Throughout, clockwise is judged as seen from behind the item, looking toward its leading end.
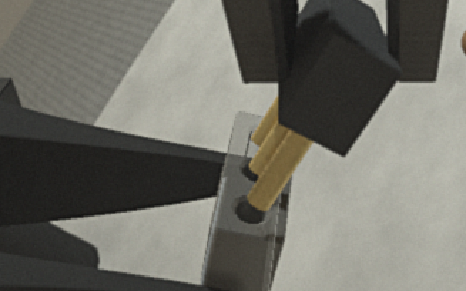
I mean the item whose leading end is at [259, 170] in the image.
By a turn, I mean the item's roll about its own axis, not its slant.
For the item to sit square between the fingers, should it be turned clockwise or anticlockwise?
clockwise

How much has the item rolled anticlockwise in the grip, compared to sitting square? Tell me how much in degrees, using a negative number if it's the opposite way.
9
